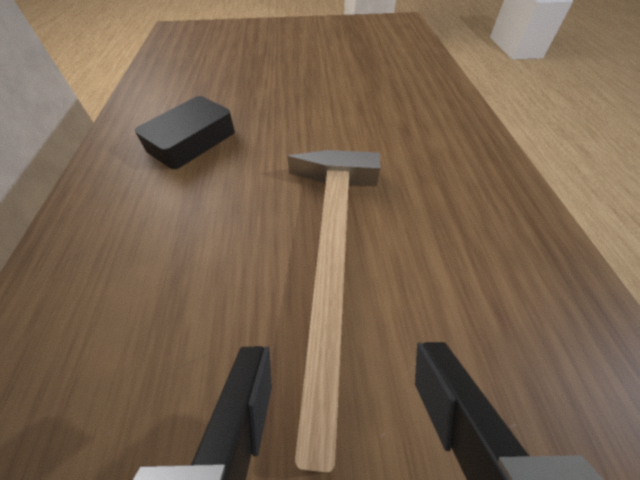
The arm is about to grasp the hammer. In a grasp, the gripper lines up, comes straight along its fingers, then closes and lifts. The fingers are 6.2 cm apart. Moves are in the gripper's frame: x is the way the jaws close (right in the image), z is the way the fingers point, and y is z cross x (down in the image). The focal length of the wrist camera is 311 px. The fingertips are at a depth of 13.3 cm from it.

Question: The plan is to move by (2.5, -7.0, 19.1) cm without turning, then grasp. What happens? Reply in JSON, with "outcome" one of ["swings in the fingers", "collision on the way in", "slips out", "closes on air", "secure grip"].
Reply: {"outcome": "secure grip"}

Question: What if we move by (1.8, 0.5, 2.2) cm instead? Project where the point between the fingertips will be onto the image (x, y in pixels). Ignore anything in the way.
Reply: (375, 345)
